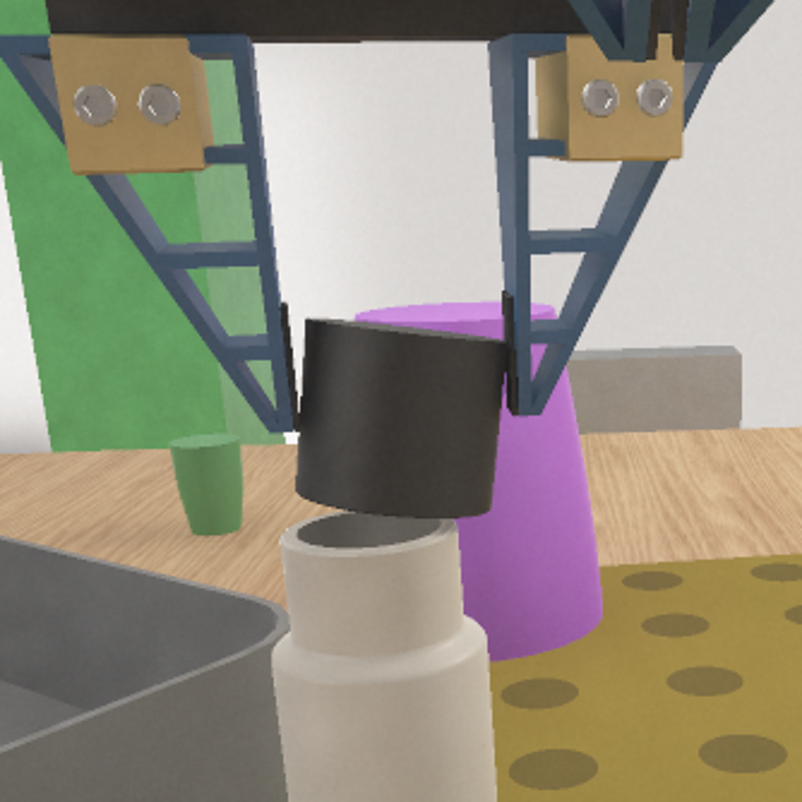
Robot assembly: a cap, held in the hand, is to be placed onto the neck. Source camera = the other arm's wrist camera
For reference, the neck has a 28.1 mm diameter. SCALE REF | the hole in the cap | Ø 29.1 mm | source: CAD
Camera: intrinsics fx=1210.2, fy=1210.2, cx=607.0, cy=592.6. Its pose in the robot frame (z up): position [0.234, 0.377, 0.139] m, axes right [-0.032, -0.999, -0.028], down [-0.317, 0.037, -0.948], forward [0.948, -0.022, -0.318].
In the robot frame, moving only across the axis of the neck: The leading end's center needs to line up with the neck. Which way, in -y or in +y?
+y

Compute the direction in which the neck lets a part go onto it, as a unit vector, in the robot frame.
[0.00, 0.00, -1.00]

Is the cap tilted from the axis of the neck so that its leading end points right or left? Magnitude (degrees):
left, 9 deg

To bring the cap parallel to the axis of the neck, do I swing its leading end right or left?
right

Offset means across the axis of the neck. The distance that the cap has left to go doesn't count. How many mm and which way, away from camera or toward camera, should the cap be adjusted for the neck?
6.2 mm toward the camera.

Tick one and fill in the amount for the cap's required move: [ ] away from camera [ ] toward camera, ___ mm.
Toward camera, 6.2 mm

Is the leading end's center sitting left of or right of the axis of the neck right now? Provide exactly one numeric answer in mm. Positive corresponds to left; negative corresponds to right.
-4.4

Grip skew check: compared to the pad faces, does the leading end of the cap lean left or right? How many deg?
left, 9 deg

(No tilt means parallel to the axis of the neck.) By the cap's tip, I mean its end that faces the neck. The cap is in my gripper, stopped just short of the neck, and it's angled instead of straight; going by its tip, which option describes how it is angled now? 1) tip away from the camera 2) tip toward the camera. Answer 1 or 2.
2

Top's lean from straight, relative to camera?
4° away from the camera.

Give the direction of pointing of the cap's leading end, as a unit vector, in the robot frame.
[-0.09, 0.15, -0.98]

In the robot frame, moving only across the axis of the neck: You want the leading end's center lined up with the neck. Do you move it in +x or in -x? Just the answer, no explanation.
-x
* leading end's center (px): (394, 499)
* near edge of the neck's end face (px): (370, 551)
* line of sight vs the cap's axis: 80 deg
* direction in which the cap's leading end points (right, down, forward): [-0.12, 0.97, 0.22]
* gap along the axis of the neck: 2.9 mm
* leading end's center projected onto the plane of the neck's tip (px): (396, 516)
